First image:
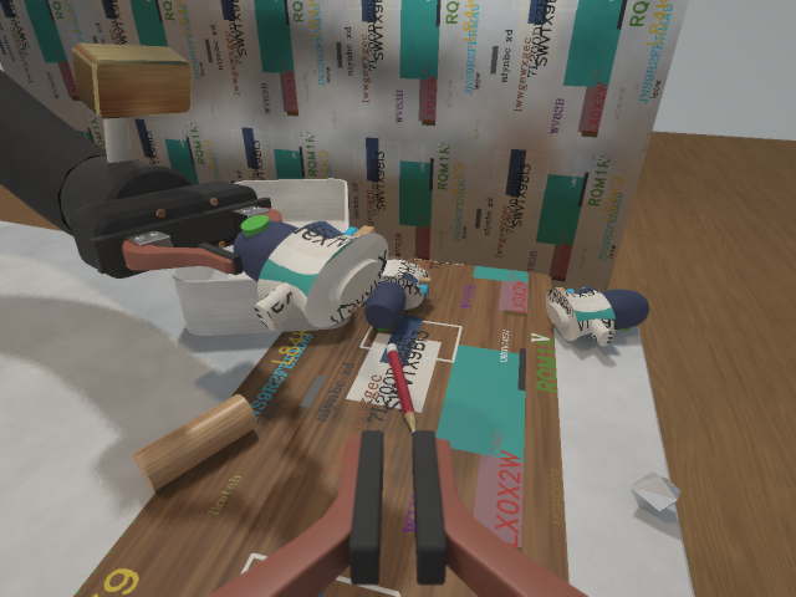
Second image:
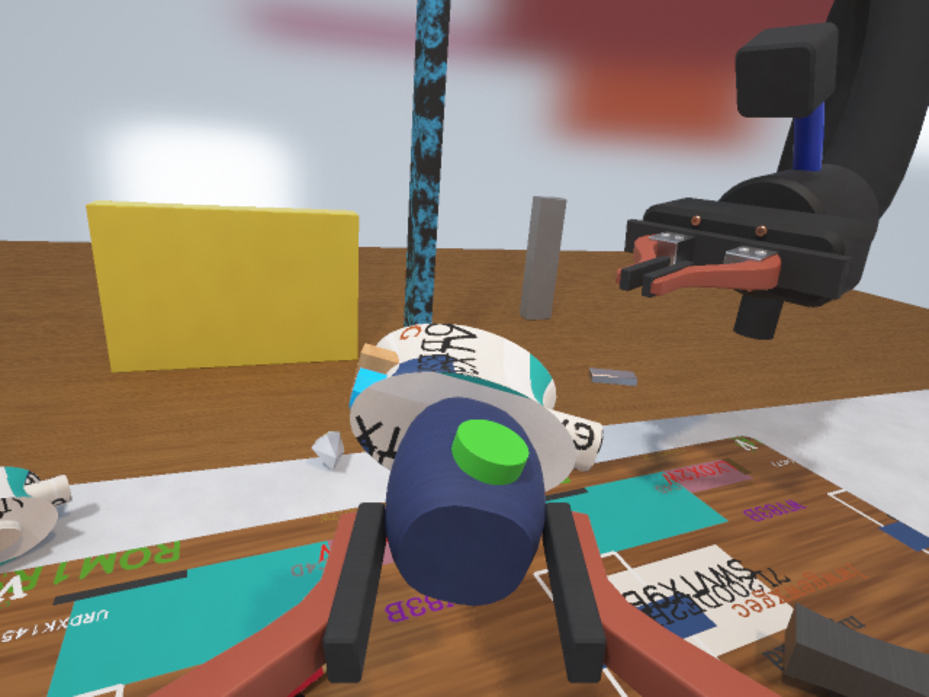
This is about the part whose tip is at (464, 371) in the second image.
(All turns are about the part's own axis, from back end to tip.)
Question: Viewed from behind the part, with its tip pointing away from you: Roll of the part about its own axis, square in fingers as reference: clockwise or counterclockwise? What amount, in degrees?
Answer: 17° clockwise
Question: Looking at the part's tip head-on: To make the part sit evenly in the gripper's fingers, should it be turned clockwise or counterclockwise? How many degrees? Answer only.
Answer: 17° clockwise
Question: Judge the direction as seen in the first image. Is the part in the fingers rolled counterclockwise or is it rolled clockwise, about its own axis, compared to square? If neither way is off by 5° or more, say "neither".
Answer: counterclockwise
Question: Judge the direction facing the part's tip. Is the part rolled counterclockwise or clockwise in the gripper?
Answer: counterclockwise
